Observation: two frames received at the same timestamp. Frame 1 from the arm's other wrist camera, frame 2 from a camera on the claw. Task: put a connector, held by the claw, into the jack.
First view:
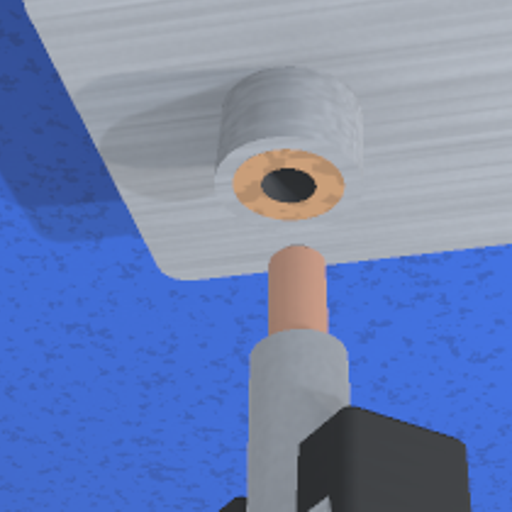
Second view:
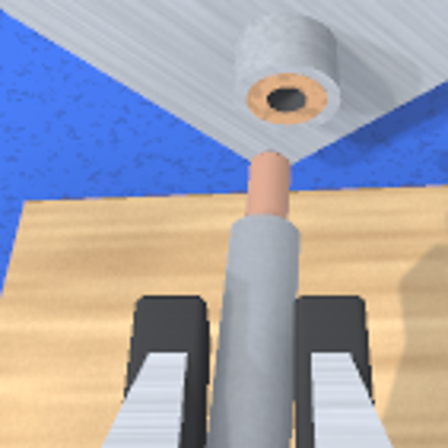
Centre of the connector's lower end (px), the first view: [296, 257]
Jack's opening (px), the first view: [288, 185]
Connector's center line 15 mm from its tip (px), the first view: [299, 399]
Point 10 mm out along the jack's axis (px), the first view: [284, 267]
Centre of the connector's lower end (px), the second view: [271, 159]
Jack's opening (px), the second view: [286, 99]
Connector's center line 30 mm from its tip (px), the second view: [252, 395]
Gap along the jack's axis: 10.2 mm
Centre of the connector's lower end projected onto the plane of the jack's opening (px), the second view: [271, 99]
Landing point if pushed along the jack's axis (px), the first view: [300, 174]
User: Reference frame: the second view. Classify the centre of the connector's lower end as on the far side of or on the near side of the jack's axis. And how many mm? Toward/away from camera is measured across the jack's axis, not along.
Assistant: Near side, 0.1 mm
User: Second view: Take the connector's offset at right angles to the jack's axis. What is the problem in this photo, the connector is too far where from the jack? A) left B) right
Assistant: A
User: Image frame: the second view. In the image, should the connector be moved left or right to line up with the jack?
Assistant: Right
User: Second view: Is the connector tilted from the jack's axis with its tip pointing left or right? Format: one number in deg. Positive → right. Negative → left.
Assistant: +3.9
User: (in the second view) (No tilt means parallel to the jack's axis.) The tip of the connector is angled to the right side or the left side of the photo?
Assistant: It is angled to the right side.
